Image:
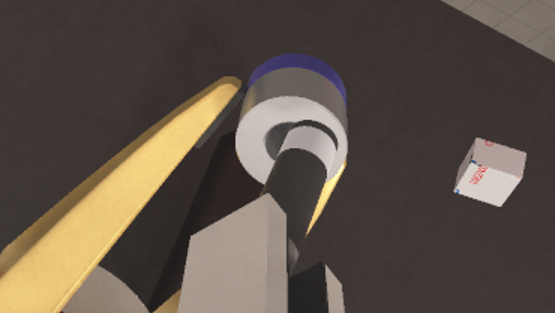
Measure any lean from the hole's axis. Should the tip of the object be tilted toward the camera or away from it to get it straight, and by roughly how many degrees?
Away from the camera, 10°
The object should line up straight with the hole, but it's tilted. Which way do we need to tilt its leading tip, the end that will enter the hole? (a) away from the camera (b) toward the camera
a
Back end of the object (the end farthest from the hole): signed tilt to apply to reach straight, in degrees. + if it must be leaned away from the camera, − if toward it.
-10°
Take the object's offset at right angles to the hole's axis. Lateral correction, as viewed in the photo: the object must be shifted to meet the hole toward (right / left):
Left
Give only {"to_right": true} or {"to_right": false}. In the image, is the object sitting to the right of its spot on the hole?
{"to_right": true}
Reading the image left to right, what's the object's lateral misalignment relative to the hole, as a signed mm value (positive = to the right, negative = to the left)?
+4.7 mm
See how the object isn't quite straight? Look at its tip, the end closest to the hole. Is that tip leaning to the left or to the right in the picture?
Right
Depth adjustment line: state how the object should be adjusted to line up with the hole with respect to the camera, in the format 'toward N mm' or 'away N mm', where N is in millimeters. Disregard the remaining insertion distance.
away 9.9 mm
